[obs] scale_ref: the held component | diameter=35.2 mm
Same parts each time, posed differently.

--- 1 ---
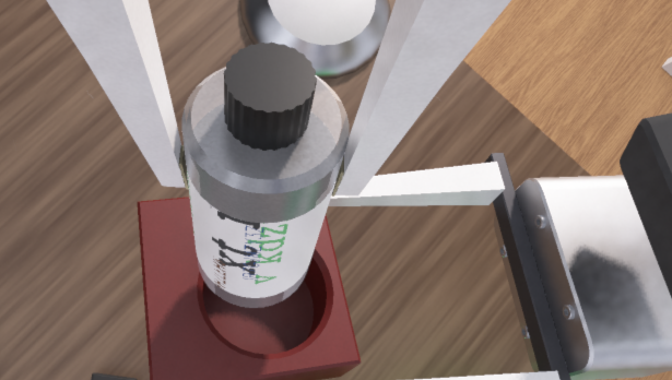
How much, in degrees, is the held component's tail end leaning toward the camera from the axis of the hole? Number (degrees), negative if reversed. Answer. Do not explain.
-1.7

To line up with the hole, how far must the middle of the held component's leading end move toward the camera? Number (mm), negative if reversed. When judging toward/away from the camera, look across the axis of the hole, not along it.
2.4

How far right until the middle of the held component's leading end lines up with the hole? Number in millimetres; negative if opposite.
7.7

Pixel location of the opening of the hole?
[266, 288]

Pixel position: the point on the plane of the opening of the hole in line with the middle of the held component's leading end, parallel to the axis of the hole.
[247, 274]

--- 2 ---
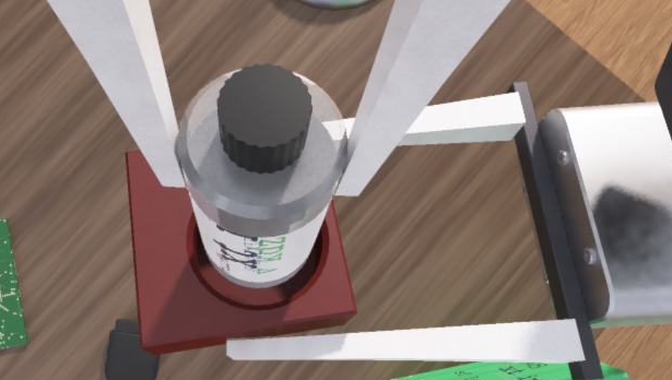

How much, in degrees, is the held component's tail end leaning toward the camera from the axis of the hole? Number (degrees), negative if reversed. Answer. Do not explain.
0.0

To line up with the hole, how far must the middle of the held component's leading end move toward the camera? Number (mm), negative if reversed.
0.0

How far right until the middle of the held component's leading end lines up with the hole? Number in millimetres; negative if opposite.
0.0

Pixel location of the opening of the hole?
[257, 238]

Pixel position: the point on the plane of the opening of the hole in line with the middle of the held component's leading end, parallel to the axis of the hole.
[257, 238]

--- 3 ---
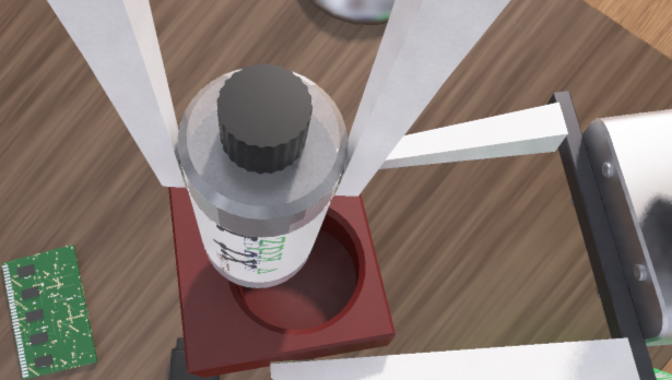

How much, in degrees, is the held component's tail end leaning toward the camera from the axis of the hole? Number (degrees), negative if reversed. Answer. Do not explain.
2.8

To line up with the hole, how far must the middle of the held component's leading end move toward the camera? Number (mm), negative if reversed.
9.2

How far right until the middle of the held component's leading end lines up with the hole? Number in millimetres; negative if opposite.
8.9

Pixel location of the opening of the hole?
[295, 264]

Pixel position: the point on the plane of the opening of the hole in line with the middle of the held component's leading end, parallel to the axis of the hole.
[262, 247]

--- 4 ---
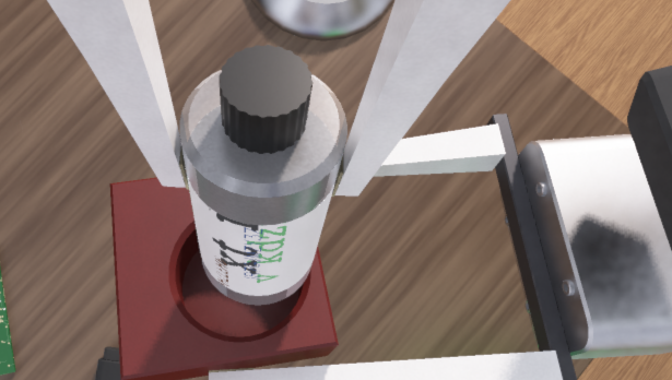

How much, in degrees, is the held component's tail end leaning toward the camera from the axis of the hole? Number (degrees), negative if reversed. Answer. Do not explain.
-5.8

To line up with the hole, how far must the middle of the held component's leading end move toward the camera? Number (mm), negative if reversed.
2.7

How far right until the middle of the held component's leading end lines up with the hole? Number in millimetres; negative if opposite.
-5.6

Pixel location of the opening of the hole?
[239, 269]

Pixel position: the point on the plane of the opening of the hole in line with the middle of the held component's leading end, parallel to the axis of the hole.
[256, 261]

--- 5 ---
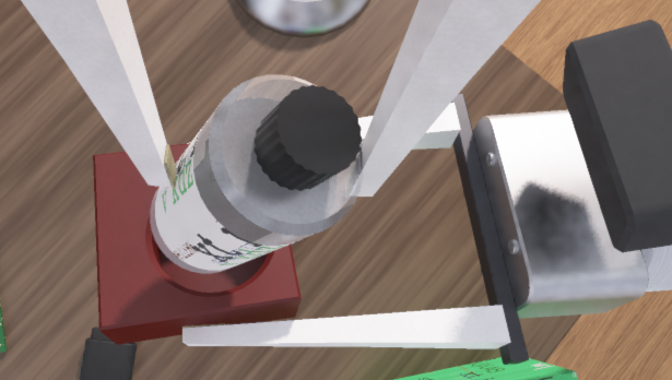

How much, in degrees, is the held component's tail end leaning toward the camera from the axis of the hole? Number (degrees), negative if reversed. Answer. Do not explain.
13.5

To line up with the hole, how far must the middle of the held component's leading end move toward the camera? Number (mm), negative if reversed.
-3.4

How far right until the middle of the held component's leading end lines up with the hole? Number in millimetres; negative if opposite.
1.9

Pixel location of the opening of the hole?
[211, 231]

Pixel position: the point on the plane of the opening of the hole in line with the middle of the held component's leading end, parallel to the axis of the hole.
[208, 241]

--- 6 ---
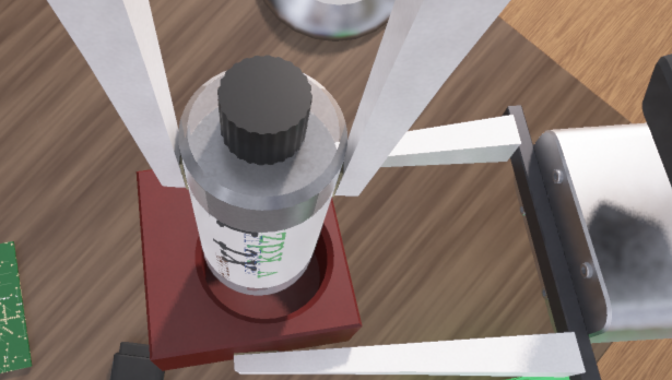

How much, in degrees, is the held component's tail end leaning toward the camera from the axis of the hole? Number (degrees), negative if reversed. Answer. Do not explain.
0.0

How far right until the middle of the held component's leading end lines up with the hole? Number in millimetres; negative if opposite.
2.5

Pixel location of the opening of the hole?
[264, 253]

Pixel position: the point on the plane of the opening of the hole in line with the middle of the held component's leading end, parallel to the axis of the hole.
[257, 253]

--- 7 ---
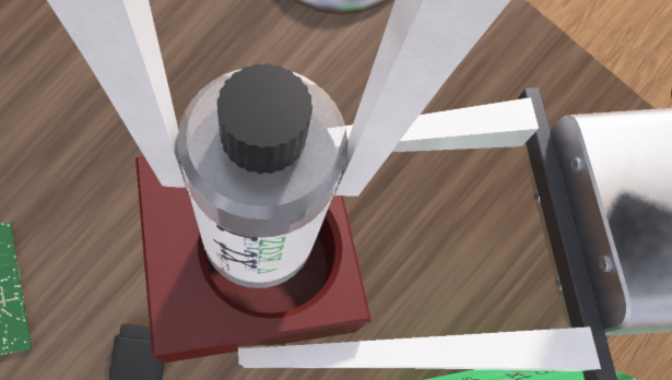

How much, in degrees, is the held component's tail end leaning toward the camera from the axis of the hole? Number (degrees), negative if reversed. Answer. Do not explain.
0.2

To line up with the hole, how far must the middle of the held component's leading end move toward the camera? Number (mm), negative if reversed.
2.1

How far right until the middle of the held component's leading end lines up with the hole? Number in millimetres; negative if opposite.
4.3

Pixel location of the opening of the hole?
[270, 245]

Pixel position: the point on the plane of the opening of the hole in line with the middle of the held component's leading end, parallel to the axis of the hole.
[257, 237]

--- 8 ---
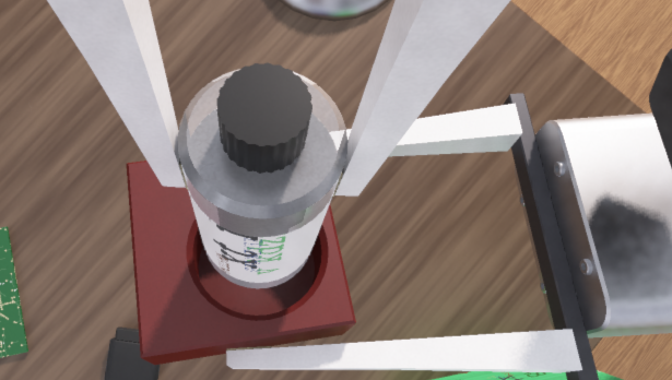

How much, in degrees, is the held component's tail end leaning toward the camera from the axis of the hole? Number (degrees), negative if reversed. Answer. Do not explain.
0.4

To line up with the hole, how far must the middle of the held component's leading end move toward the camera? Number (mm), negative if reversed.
2.5

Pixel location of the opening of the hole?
[257, 248]

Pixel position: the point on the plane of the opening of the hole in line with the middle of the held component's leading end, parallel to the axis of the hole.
[257, 241]
